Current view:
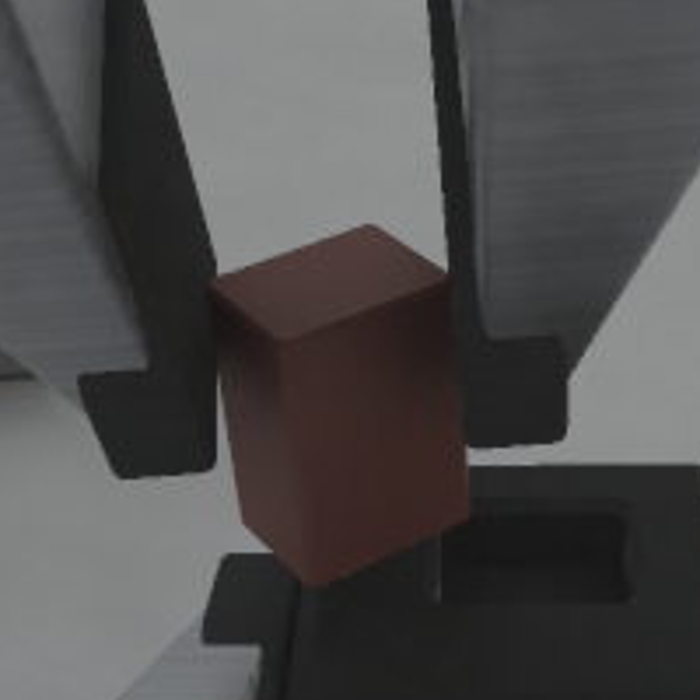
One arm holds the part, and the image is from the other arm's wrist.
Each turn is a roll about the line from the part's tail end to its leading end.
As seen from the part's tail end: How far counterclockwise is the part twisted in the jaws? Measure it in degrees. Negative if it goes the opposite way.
+32
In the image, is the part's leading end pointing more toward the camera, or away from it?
Away
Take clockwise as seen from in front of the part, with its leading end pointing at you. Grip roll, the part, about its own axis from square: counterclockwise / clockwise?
Clockwise
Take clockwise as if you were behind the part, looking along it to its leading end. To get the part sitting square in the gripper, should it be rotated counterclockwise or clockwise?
Clockwise
